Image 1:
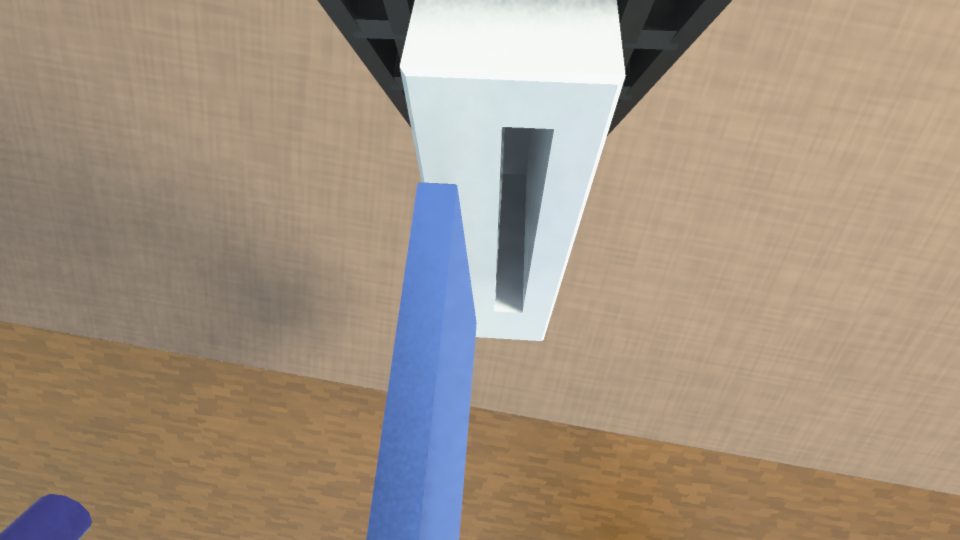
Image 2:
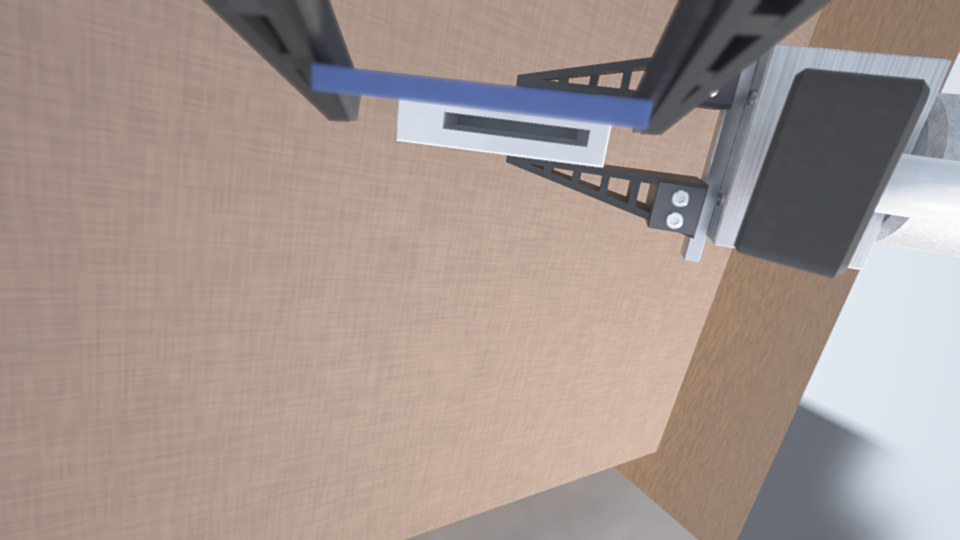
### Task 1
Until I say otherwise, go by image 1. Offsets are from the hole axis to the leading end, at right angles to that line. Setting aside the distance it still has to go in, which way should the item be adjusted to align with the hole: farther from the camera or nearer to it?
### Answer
Farther

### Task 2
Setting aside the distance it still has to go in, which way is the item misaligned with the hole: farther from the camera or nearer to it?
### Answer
Nearer

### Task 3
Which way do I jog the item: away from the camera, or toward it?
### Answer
away

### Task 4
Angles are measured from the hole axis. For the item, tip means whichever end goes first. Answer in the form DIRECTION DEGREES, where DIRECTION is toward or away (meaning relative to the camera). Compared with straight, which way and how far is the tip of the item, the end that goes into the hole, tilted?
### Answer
toward 8

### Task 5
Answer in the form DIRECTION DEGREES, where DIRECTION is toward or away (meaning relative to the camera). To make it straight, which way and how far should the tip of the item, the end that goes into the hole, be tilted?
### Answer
away 8

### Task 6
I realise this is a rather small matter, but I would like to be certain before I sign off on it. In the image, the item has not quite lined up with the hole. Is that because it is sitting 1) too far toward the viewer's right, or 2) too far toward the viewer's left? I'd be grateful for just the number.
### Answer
2

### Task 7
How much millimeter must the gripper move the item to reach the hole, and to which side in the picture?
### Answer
8.1 mm to the right

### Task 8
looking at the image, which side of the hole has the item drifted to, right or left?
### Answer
left

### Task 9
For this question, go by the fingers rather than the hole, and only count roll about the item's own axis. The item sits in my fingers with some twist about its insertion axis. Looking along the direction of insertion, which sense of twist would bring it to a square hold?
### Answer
Counterclockwise

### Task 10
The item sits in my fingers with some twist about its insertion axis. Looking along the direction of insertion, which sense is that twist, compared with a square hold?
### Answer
Clockwise

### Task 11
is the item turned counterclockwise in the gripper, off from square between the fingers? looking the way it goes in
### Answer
no
